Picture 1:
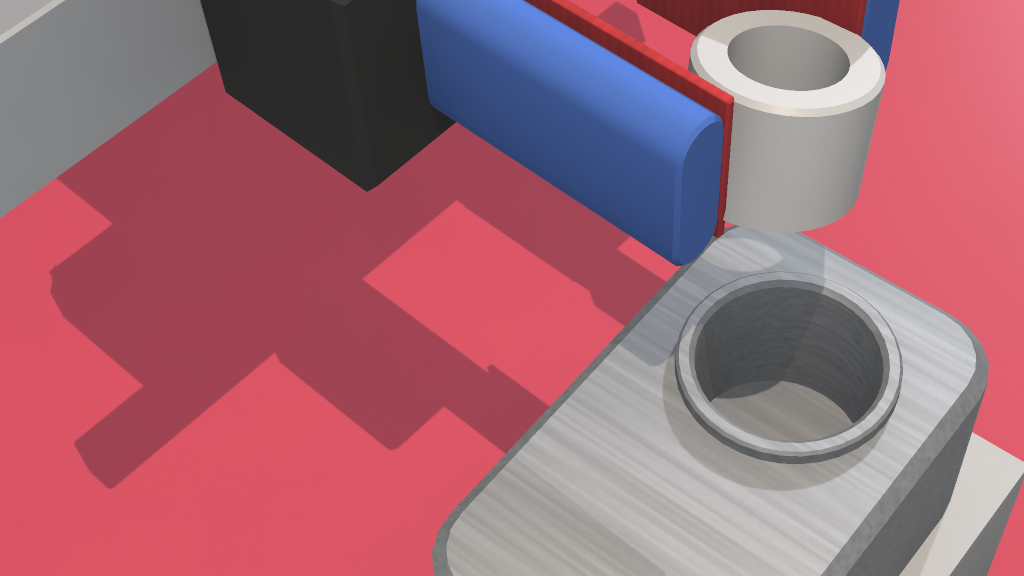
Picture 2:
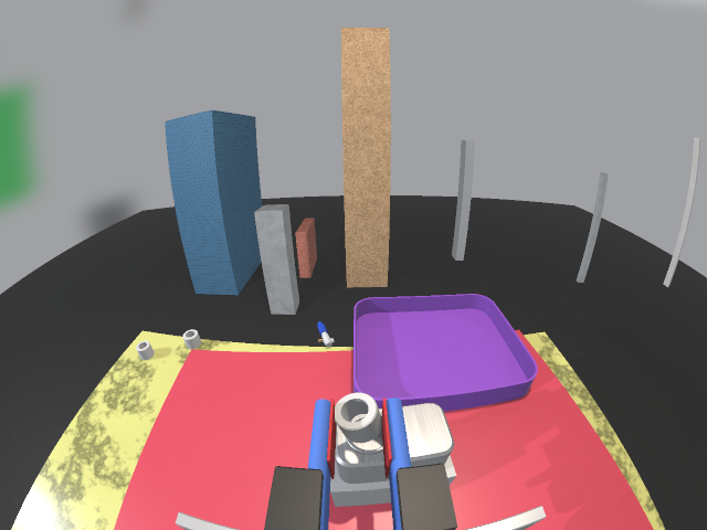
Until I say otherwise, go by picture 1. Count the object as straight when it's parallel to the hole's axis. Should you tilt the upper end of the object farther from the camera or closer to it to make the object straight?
closer
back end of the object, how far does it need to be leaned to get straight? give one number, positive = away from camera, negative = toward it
-13°
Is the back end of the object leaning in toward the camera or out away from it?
away
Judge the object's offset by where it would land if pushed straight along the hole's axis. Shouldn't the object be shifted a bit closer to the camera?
Yes
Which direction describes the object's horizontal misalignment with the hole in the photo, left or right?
Left
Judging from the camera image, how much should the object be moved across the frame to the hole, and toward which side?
5 mm toward the right
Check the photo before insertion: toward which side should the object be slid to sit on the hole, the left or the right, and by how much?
The right, 5 mm
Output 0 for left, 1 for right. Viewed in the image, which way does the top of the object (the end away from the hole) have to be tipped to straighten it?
0
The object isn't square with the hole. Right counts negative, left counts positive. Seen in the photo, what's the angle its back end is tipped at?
-3°
